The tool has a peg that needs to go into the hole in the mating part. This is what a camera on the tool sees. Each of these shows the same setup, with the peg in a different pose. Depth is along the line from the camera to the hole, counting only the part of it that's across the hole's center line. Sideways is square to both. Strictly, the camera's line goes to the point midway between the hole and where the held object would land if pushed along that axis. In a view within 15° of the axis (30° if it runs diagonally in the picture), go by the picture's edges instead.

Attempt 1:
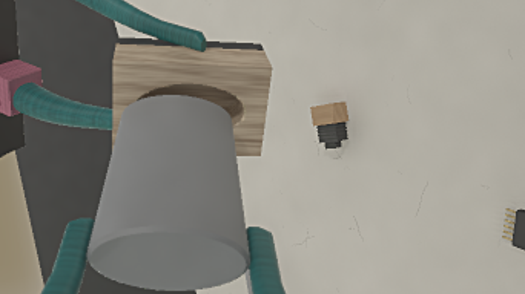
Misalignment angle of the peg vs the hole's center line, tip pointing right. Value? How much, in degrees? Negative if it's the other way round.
3.0
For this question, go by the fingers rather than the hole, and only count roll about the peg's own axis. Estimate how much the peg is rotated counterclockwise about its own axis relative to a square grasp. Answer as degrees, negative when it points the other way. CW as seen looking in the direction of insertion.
0.0
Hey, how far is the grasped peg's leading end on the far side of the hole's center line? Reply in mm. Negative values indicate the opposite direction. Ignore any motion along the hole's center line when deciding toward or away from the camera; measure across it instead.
1
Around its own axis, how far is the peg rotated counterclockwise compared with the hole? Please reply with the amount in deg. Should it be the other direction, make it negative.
0.0
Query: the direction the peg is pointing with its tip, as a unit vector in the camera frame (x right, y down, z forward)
[-0.01, -0.44, 0.90]
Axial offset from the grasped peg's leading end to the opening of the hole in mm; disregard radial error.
3 mm

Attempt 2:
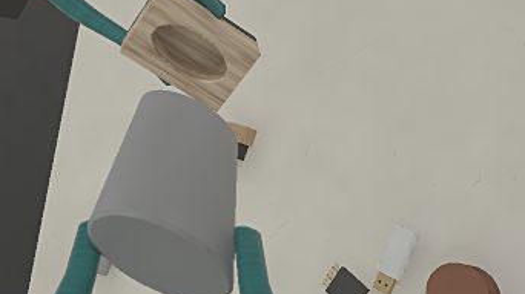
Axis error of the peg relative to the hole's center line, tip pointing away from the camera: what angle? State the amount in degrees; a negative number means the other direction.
1.7
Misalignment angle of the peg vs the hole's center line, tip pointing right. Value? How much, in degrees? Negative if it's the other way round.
4.7
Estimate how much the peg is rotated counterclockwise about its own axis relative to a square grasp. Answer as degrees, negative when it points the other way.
-27.8
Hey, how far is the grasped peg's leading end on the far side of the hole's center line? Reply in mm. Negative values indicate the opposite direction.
0
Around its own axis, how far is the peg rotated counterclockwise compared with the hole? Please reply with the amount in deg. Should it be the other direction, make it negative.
2.6
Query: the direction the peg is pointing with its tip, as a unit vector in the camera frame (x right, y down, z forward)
[0.07, -0.41, 0.91]
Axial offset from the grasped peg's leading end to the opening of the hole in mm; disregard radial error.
64 mm

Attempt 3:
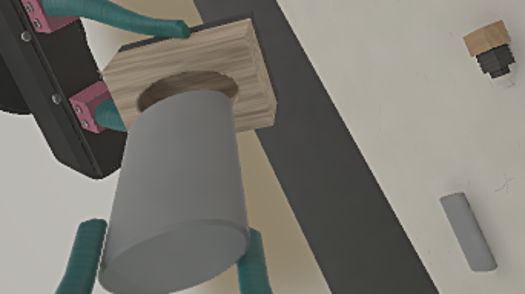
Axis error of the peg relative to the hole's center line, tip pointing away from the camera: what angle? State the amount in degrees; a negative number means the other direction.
7.7
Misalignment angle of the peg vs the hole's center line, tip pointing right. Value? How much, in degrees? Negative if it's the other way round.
-9.1
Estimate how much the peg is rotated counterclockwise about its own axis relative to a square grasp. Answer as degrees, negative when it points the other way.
27.2
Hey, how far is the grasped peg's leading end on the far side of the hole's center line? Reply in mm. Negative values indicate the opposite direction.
3
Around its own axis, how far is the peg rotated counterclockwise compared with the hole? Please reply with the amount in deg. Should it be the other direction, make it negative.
4.4
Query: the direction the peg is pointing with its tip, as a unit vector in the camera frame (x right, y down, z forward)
[-0.01, -0.44, 0.90]
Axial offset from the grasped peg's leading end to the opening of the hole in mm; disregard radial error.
9 mm

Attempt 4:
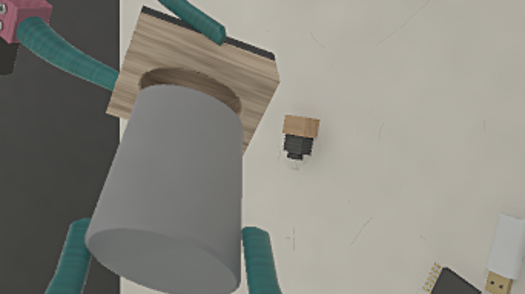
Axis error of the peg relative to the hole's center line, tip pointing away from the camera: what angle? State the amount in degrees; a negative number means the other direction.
0.8
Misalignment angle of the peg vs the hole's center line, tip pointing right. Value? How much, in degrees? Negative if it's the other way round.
3.0
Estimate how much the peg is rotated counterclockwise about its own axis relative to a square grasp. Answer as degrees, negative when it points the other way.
-16.4
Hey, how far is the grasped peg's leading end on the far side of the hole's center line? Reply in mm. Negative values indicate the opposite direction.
0
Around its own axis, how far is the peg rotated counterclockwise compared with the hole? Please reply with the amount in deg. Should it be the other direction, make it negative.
0.5
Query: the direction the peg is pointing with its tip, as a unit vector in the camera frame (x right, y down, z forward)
[0.07, -0.47, 0.88]
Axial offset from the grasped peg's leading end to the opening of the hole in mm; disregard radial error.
11 mm

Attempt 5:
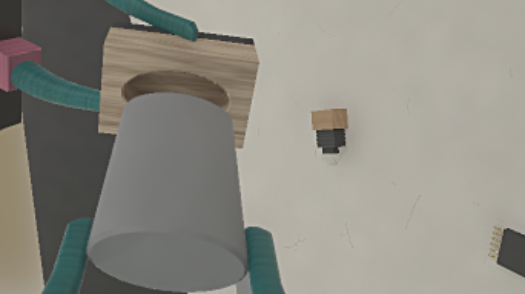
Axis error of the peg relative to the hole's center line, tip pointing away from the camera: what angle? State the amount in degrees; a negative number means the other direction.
-0.4
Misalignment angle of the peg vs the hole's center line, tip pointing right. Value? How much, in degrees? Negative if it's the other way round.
0.3
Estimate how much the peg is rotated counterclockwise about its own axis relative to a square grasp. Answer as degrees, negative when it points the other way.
-6.1
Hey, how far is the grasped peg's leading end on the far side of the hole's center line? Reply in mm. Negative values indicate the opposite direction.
2
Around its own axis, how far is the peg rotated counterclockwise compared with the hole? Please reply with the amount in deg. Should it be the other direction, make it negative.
-2.3
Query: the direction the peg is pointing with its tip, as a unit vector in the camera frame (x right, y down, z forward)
[0.00, -0.45, 0.89]
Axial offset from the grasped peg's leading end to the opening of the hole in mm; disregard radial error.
9 mm

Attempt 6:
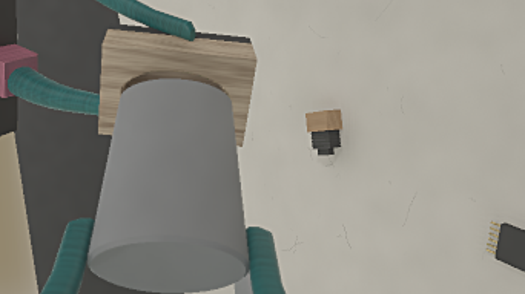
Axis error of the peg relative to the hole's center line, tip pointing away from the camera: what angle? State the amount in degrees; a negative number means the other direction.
-7.3
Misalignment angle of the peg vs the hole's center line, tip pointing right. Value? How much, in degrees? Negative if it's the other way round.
0.9
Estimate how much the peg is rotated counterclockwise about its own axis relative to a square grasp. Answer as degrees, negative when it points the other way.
-0.1
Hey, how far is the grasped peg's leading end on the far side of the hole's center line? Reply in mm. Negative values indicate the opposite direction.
-3
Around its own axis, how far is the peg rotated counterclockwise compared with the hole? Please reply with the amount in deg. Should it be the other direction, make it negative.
2.8
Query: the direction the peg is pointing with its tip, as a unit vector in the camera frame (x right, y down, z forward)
[-0.01, -0.54, 0.84]
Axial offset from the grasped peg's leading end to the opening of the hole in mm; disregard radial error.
11 mm

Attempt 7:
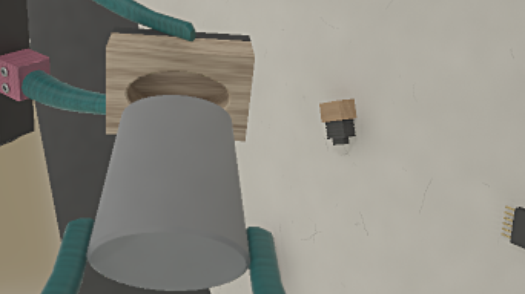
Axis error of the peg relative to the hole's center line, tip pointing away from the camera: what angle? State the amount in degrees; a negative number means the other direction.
0.0
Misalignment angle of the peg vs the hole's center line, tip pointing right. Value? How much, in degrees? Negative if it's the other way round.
0.0
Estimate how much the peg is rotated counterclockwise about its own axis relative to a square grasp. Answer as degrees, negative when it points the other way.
0.0
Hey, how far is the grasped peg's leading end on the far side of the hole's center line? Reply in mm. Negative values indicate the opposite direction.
0
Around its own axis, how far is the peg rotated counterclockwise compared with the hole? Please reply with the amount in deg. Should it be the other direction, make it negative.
0.0
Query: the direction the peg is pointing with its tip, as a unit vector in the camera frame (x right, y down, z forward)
[-0.01, -0.44, 0.90]
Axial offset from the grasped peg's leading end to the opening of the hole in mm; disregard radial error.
17 mm
